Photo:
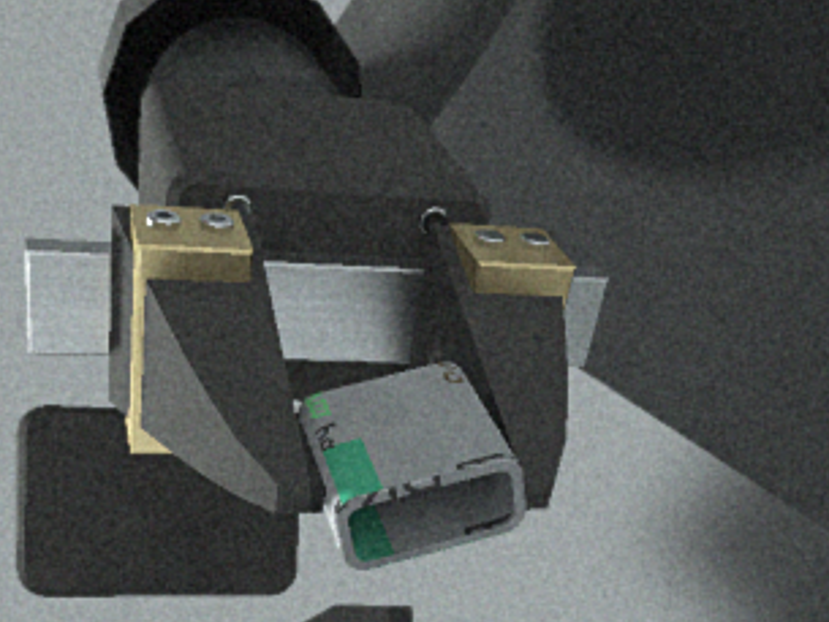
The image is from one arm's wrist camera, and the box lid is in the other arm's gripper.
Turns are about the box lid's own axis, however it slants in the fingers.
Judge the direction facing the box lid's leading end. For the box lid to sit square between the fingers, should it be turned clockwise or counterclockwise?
clockwise
